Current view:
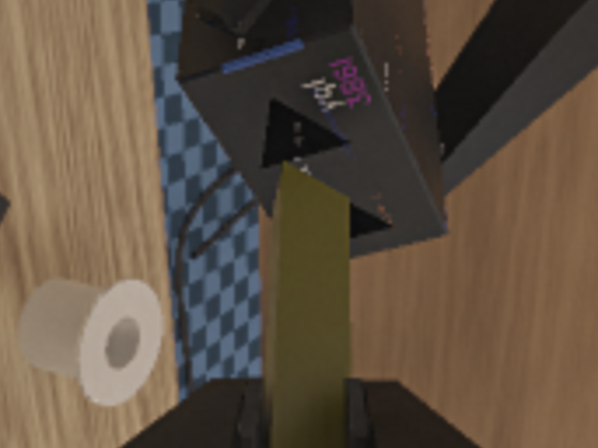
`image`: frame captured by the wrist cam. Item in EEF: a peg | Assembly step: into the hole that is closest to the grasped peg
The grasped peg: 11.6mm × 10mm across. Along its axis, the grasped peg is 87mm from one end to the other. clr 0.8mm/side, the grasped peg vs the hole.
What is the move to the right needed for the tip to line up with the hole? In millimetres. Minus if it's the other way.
-1.0
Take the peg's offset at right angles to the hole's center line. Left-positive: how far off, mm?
-1.0 mm
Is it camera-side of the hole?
No.
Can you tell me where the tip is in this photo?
(301, 192)
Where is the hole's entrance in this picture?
(294, 137)
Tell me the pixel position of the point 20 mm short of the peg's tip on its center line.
(298, 312)
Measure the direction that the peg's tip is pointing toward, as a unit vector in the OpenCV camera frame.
[0.00, -0.82, 0.57]
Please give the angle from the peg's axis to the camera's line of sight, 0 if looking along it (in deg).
48.2
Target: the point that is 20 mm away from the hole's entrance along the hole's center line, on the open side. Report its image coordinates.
(293, 248)
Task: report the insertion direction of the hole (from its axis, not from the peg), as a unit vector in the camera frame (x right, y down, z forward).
[-0.01, -0.82, 0.57]
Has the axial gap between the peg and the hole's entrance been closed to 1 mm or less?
No
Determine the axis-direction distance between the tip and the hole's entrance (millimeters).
8.7
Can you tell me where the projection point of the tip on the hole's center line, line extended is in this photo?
(294, 183)
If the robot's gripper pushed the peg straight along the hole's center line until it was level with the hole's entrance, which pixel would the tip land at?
(301, 146)
